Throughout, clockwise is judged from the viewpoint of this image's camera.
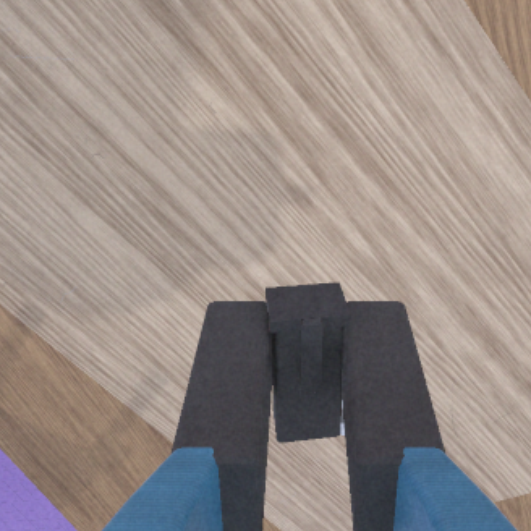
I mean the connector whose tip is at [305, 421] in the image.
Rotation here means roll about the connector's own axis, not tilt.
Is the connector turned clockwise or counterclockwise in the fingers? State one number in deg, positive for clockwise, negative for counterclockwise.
-8

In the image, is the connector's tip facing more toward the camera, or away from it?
away
